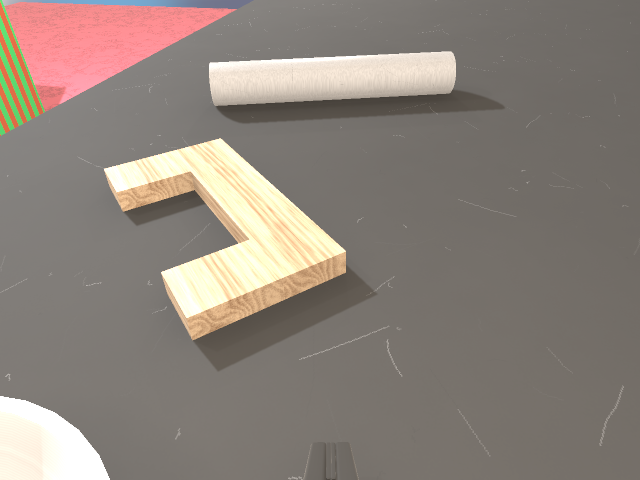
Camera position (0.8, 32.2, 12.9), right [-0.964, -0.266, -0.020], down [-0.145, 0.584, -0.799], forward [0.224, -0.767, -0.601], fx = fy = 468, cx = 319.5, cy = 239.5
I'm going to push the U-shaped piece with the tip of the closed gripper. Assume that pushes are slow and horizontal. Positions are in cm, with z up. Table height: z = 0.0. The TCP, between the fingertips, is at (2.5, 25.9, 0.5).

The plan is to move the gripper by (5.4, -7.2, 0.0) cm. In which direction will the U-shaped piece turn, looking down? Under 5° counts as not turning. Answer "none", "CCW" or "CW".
none
